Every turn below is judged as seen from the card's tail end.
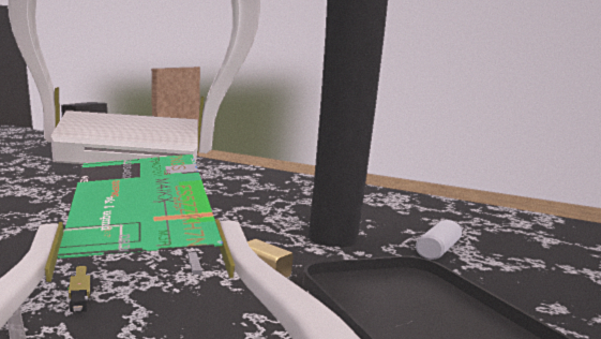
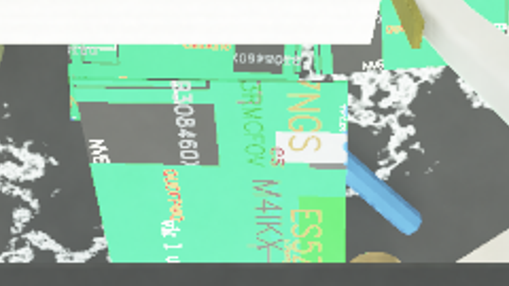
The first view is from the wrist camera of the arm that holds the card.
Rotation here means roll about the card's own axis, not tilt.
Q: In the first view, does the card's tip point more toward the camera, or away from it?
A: away
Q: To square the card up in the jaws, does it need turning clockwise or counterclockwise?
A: clockwise
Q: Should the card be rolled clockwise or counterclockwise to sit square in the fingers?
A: clockwise
